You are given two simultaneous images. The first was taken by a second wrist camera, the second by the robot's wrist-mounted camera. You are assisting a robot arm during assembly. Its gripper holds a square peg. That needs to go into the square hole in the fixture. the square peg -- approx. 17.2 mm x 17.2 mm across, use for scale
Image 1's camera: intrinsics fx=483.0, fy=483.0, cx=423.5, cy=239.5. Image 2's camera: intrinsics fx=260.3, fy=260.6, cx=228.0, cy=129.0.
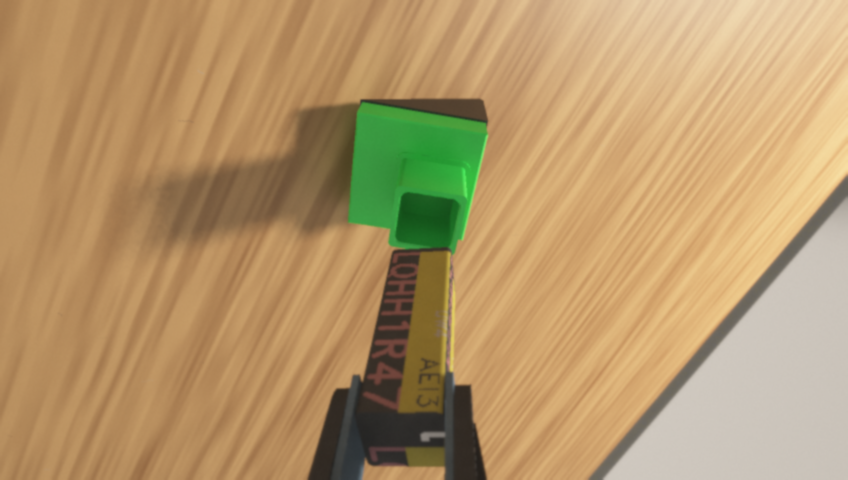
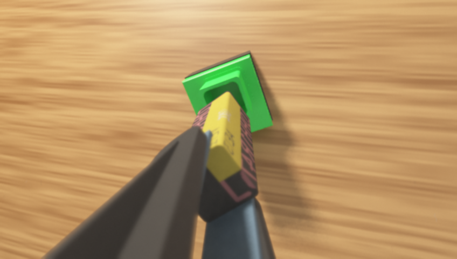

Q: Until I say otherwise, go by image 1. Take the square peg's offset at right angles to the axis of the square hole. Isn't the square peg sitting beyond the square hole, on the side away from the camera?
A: Yes
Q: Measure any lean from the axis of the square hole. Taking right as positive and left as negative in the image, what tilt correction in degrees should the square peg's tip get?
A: -2°
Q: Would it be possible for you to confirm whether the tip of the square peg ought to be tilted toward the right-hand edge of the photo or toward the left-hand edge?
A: It ought to be tilted toward the left-hand edge.
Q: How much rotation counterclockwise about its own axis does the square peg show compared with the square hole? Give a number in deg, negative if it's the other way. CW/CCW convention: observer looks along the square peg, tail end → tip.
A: +15
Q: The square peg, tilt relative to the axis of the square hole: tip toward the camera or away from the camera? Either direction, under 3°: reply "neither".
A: neither
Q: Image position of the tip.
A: [424, 272]
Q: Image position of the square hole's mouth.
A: [426, 222]
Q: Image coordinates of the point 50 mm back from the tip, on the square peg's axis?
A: [406, 417]
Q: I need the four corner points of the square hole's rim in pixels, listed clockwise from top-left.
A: [401, 191], [460, 201], [449, 250], [393, 242]
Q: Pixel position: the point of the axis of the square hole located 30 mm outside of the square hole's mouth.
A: [422, 274]
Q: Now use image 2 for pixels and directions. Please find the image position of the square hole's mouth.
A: [225, 103]
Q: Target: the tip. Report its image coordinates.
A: [224, 116]
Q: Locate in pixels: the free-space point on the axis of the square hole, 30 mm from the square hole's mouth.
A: [219, 121]
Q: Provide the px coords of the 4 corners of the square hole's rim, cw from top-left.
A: [201, 93], [236, 80], [248, 114], [215, 125]
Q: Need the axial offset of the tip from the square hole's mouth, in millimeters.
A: 26.3 mm
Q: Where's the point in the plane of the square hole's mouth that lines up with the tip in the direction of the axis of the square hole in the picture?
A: [228, 101]
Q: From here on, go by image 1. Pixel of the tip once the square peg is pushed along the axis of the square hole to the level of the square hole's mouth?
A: [427, 227]
